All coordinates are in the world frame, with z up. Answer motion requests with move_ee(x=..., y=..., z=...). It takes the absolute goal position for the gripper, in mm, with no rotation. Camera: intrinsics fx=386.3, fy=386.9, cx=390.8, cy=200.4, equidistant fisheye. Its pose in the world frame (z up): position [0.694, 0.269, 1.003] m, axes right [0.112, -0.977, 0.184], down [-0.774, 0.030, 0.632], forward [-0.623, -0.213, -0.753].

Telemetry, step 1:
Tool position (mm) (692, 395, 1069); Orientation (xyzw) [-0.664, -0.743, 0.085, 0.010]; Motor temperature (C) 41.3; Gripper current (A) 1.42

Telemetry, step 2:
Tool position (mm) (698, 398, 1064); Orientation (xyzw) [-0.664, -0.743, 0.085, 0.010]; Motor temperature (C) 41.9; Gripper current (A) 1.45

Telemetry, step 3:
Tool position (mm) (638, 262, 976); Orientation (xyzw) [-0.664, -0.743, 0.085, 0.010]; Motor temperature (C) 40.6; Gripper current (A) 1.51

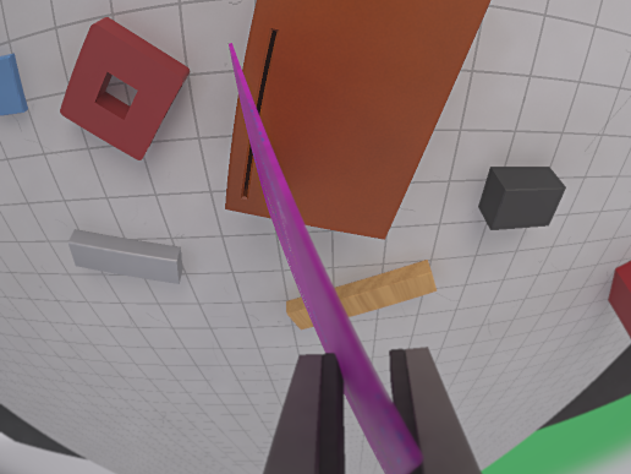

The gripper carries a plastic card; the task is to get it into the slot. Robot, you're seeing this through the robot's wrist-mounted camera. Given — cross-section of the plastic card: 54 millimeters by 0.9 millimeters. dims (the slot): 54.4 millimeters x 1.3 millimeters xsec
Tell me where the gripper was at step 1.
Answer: (692, 395, 1069)
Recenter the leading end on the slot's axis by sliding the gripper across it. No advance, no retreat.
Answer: move_ee(x=638, y=262, z=976)
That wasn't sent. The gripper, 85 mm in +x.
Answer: move_ee(x=723, y=262, z=976)
